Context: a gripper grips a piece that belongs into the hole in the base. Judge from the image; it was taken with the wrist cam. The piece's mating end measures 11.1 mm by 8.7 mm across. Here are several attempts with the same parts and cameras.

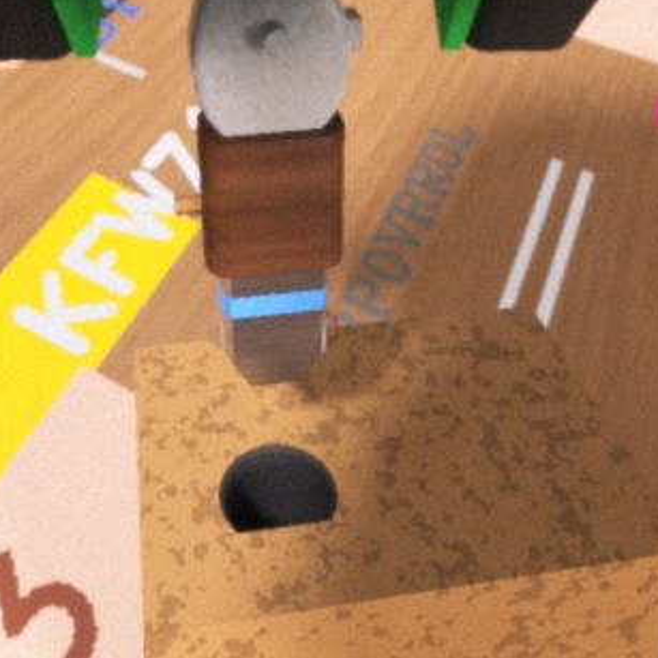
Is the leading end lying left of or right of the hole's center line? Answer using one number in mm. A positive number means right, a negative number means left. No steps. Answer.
-1
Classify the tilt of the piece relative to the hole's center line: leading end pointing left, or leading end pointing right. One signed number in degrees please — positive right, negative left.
2

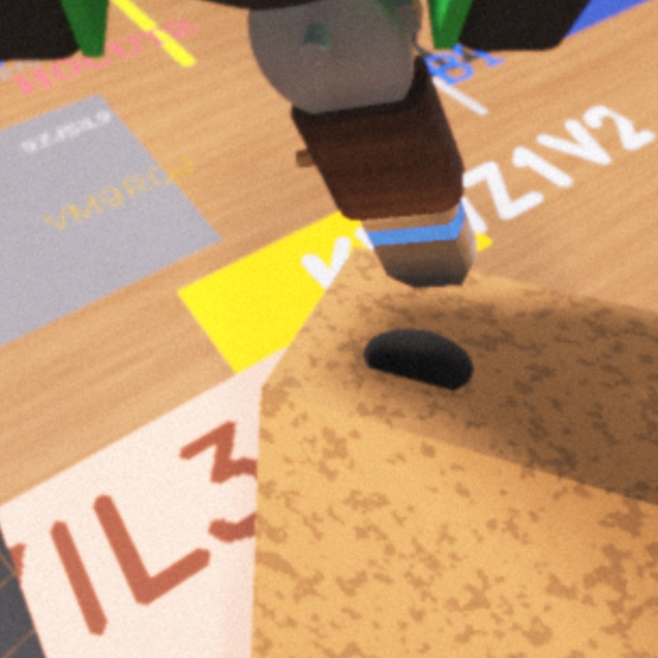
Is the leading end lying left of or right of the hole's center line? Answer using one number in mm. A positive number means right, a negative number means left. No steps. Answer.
1
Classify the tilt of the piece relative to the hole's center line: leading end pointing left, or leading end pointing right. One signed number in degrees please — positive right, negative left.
18

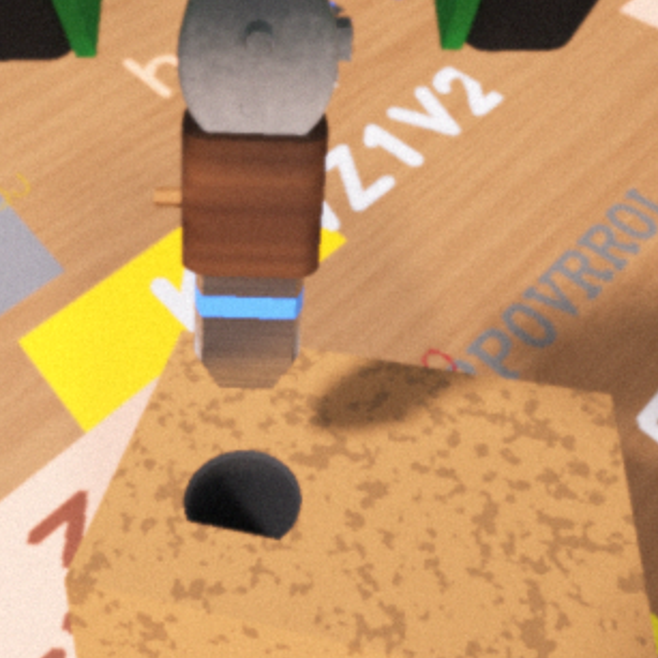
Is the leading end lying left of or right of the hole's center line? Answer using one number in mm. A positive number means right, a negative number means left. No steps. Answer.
1
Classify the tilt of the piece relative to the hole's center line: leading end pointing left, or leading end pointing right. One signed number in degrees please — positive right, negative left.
-3

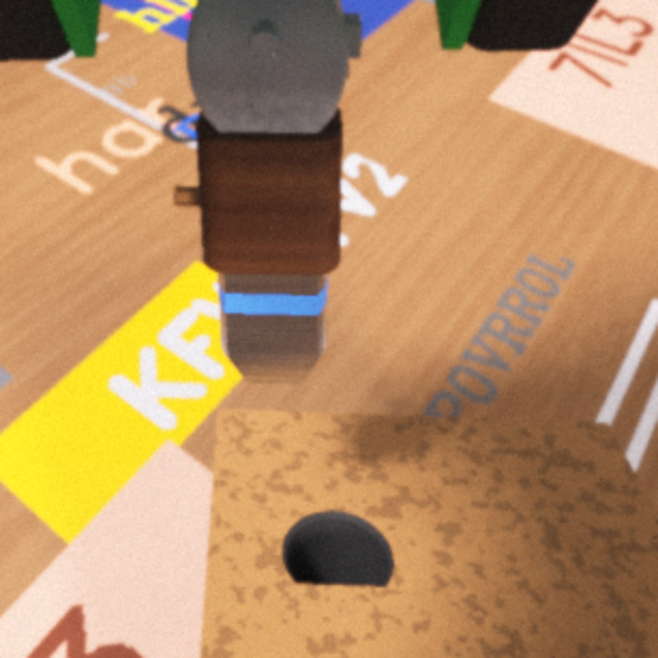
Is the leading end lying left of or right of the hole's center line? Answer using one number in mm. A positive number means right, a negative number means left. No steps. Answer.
-8
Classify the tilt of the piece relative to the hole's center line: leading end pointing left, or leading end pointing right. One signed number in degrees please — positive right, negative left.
3

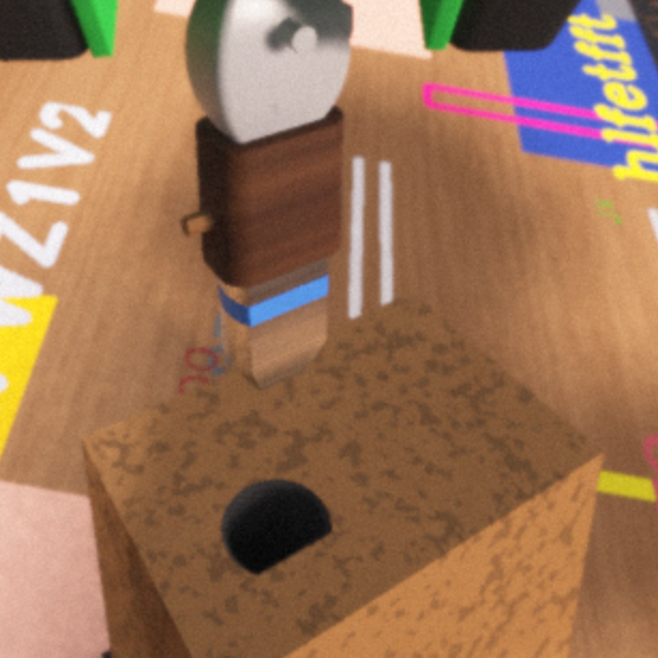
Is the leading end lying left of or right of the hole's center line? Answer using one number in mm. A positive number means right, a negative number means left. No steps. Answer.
0
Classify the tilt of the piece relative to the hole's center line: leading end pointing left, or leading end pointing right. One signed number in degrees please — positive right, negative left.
0

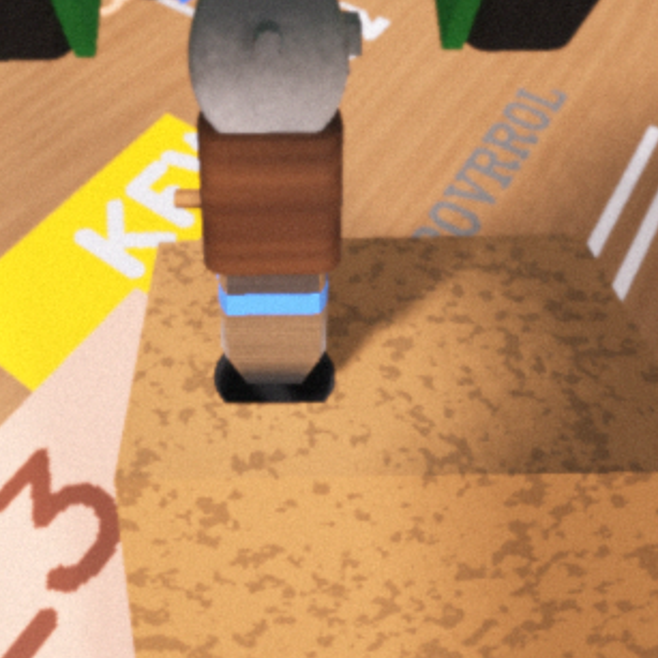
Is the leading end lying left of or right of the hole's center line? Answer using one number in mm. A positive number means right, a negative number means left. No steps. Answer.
0
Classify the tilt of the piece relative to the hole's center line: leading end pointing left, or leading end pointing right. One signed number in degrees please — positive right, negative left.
0

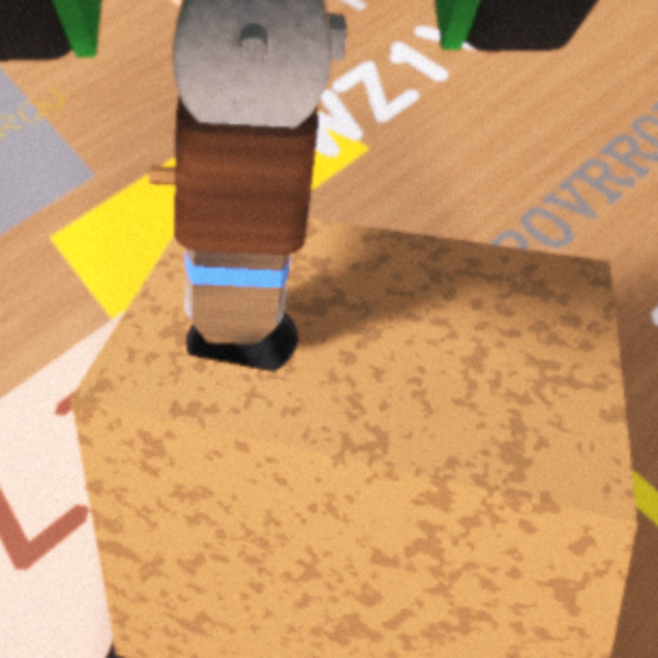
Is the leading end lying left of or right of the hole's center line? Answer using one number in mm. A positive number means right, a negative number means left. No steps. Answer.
-1
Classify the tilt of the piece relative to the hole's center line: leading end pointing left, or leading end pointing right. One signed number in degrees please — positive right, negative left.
-6

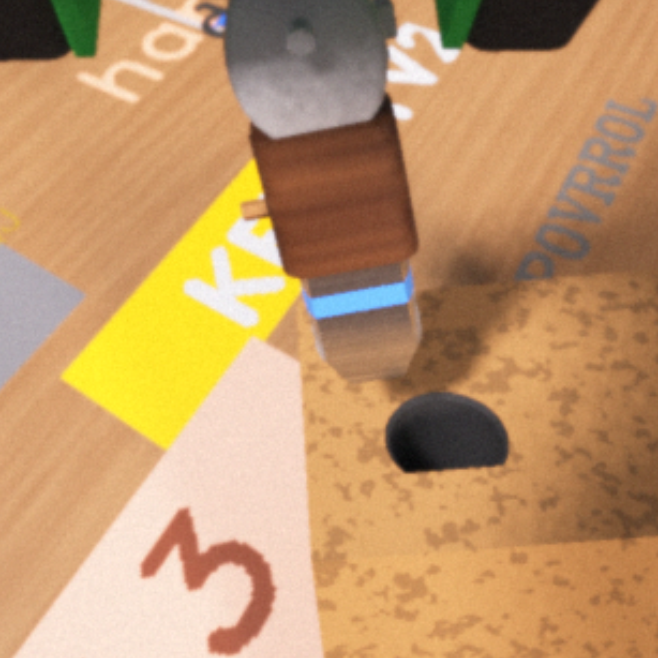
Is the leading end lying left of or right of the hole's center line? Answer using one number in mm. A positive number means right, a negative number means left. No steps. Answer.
-7
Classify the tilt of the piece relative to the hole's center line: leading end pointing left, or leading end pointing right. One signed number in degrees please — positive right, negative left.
6
